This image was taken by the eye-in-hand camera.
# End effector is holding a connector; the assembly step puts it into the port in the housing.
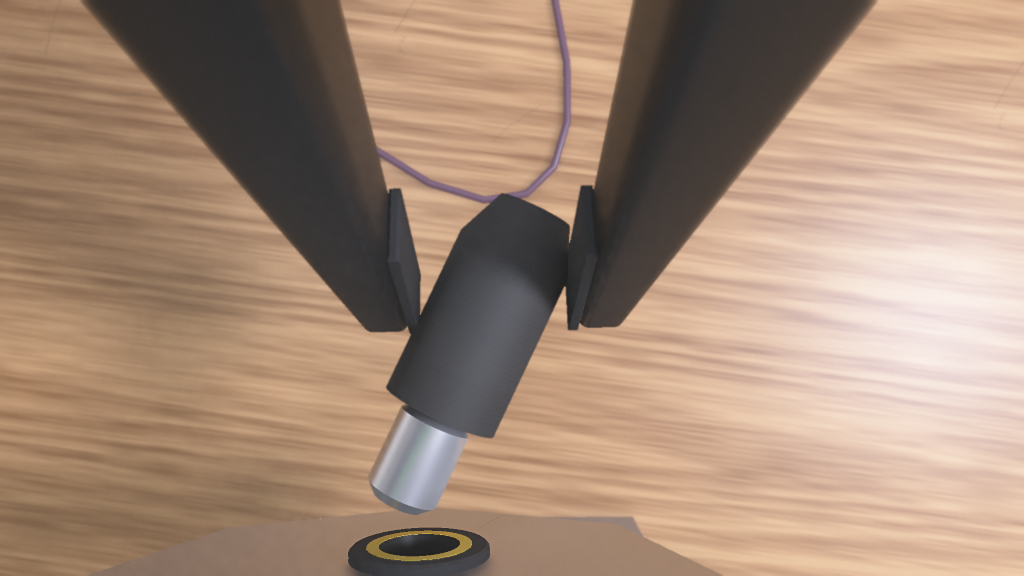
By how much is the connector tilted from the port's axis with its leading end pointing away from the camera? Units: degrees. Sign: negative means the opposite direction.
4

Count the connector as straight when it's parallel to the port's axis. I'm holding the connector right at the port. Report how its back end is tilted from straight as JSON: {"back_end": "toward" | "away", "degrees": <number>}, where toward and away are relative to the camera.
{"back_end": "toward", "degrees": 4}

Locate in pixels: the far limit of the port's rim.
(419, 534)

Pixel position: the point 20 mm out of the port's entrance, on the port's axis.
(418, 399)

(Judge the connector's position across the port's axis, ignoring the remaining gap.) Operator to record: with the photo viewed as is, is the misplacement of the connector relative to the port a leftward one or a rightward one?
Leftward

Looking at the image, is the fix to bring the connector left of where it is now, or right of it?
The fix is to bring it right.

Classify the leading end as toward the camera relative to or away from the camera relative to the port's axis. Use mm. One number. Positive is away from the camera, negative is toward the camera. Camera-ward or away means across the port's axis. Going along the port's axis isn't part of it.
2.0

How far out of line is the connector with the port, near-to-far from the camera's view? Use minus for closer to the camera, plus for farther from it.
+2.0 mm

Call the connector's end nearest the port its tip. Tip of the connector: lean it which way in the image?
Right

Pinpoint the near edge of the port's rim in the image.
(420, 556)

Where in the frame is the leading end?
(397, 501)

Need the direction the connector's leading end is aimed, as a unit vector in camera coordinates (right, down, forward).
[-0.43, 0.90, -0.02]

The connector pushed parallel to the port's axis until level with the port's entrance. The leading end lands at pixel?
(397, 541)

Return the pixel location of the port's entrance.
(419, 544)
